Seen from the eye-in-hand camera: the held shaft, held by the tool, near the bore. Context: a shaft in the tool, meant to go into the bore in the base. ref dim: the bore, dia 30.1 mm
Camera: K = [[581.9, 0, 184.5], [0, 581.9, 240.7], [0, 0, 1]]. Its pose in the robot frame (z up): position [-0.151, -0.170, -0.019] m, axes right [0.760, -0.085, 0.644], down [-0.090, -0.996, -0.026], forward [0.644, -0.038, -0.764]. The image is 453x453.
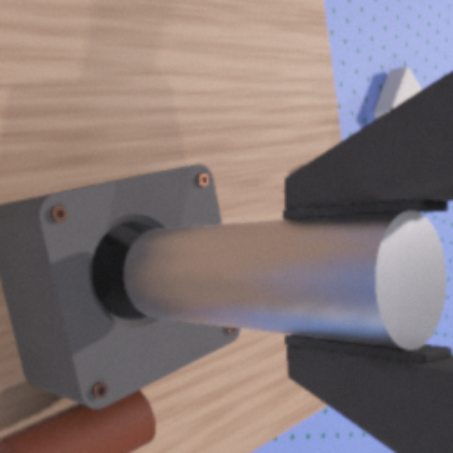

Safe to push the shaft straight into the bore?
Yes. It's lined up and straight, so guide it straight in.
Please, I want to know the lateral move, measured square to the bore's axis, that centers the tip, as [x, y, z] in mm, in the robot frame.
[0.4, 0.5, 0.0]
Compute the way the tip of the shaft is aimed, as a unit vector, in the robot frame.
[0.00, 0.00, -1.00]
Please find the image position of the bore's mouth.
[137, 270]
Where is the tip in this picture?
[161, 273]
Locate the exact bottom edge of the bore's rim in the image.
[136, 320]
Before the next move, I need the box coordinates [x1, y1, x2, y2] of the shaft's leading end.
[124, 228, 194, 318]
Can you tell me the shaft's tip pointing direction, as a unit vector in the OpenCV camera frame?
[-0.64, 0.03, 0.76]
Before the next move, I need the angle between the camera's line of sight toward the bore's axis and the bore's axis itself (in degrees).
36
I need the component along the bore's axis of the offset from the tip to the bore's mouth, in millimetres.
12
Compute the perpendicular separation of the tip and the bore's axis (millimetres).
1
